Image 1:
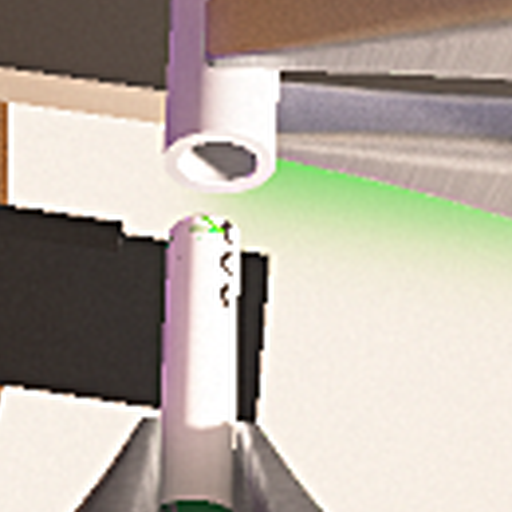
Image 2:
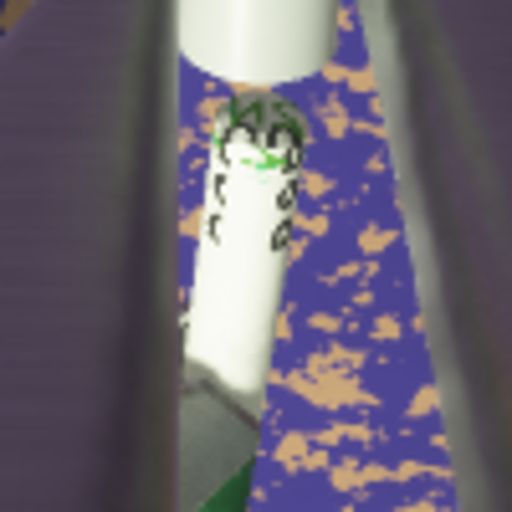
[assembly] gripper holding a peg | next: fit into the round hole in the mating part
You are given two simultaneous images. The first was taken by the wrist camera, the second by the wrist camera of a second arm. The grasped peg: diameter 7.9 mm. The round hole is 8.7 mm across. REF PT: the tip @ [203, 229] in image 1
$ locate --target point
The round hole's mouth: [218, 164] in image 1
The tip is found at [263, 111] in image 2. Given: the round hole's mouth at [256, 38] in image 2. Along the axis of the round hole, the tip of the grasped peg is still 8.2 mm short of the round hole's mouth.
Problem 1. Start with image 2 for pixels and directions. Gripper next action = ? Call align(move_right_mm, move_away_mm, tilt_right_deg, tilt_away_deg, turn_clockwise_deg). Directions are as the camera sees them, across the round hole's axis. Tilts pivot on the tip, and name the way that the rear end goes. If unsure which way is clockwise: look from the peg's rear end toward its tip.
align(-0.9, -1.4, 4, 1, 0)

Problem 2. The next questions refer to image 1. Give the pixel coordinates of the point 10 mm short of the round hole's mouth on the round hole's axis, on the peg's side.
[215, 239]

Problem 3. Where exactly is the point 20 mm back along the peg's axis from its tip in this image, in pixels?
[198, 385]

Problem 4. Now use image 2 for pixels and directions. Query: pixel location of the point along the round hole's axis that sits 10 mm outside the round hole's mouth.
[251, 138]

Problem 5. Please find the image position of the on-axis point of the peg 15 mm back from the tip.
[243, 251]

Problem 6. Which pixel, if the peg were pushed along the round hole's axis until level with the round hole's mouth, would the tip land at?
[267, 29]

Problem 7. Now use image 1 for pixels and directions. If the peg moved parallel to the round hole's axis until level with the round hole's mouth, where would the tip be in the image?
[206, 167]

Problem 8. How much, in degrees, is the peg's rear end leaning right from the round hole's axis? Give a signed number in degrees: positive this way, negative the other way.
+1

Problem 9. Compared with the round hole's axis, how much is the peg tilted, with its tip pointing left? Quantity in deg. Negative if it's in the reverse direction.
+1
